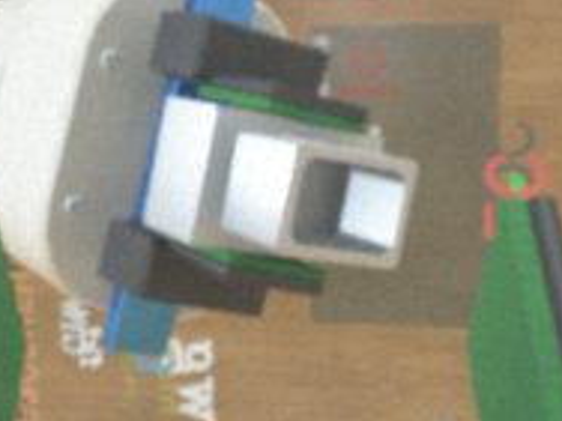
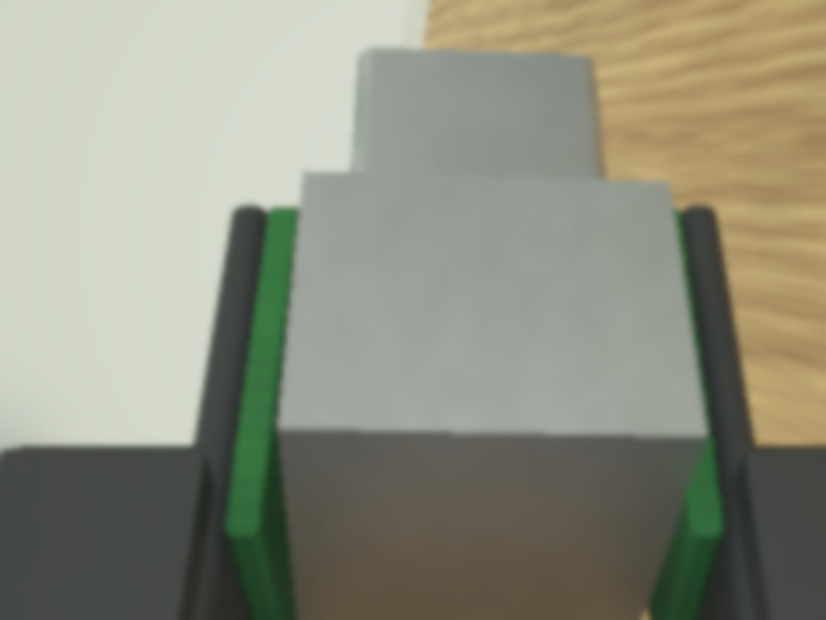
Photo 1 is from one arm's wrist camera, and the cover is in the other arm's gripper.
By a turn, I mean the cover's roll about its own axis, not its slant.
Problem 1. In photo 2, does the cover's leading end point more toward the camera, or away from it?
Away

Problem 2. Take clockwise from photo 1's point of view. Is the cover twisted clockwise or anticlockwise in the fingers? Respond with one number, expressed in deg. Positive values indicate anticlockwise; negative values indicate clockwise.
3

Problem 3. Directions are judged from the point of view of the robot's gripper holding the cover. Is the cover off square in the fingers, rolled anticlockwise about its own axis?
No
